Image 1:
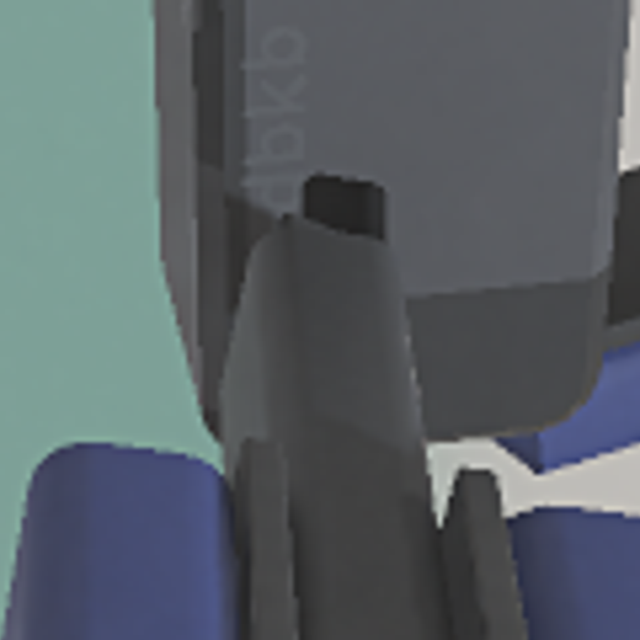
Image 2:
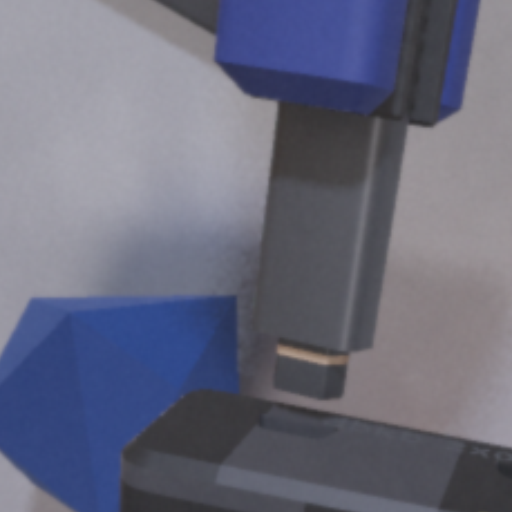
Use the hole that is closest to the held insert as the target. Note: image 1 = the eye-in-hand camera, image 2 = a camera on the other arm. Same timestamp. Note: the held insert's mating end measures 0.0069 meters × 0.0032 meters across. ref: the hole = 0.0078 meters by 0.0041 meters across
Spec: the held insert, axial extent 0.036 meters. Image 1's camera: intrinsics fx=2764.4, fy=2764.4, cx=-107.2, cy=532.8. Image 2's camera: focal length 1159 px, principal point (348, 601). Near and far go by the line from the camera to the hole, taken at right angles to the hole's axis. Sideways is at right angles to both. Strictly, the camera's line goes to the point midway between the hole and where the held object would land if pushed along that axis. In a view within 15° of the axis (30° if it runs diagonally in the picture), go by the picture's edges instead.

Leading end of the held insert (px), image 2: (304, 392)
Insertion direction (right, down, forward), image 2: [-0.12, 0.87, 0.48]
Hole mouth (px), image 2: (294, 426)
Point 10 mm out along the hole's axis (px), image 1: (385, 355)
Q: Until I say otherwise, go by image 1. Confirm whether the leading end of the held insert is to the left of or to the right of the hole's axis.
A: Left
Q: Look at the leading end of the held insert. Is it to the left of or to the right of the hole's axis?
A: Left
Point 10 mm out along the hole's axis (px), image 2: (306, 320)
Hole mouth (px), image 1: (343, 243)
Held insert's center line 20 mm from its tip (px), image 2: (335, 167)
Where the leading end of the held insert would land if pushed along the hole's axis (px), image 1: (292, 249)
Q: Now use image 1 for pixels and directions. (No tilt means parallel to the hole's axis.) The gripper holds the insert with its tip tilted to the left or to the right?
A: The tip is tilted to the right.
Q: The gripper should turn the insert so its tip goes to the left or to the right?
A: So the tip goes to the left.
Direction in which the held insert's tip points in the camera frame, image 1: [0.07, -0.59, 0.81]
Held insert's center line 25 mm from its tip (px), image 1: (332, 601)
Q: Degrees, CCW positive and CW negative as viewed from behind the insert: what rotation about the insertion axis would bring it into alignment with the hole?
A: 11°
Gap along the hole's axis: 2.6 mm
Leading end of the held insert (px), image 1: (302, 276)
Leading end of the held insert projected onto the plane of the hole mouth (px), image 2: (301, 418)
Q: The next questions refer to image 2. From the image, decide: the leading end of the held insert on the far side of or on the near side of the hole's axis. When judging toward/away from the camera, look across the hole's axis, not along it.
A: Far side
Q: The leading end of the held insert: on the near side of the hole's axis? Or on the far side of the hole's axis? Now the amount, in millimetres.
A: Far side, 2.4 mm
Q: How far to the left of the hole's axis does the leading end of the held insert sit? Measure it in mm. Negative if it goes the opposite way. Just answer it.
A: -0.5
